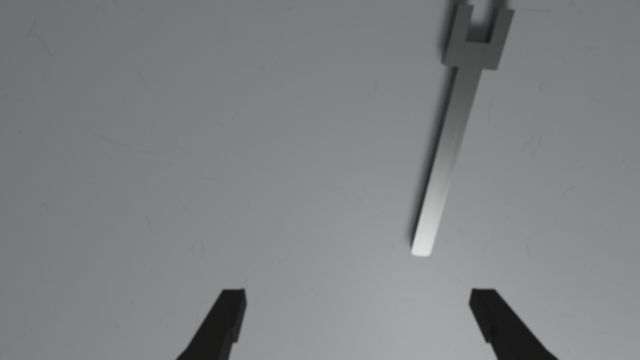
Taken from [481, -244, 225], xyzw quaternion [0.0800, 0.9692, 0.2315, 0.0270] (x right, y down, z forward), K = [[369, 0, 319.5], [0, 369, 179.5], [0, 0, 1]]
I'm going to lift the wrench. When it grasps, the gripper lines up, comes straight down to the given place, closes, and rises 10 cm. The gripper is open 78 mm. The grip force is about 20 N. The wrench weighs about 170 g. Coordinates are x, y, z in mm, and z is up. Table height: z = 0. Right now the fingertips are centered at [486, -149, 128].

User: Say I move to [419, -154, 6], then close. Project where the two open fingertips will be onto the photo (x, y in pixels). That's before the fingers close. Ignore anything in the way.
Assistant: [384, 134] and [510, 133]

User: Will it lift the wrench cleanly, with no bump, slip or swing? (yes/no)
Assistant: yes

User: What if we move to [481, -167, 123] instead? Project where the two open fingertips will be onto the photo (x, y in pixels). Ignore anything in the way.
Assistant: [249, 244] and [479, 243]

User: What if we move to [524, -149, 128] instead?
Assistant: [143, 308] and [359, 308]
